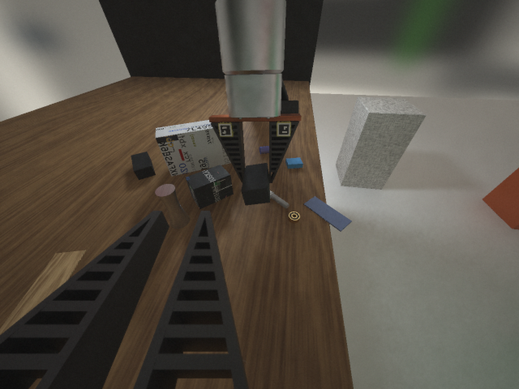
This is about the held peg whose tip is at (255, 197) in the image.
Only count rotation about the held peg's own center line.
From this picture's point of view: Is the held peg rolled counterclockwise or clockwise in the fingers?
counterclockwise
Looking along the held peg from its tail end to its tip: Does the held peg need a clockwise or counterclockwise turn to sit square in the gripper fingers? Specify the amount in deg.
8 degrees counterclockwise
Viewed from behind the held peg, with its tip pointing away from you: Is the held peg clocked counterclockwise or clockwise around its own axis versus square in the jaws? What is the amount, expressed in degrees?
8 degrees clockwise
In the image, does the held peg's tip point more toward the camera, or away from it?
toward
